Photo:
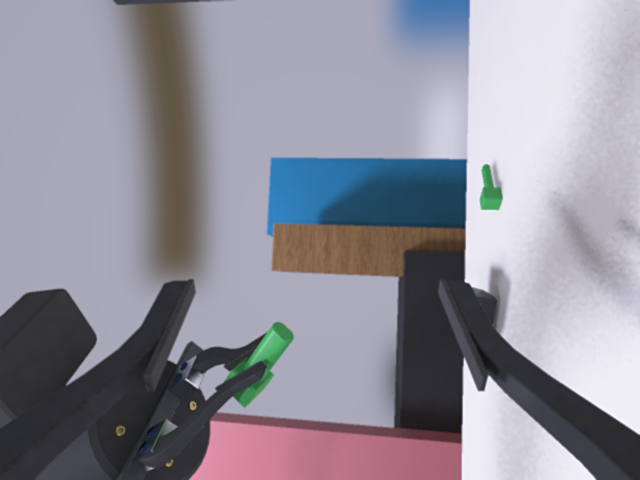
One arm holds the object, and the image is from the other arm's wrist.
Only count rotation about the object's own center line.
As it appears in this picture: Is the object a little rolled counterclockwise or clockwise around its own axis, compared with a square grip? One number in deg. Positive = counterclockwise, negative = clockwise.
-24
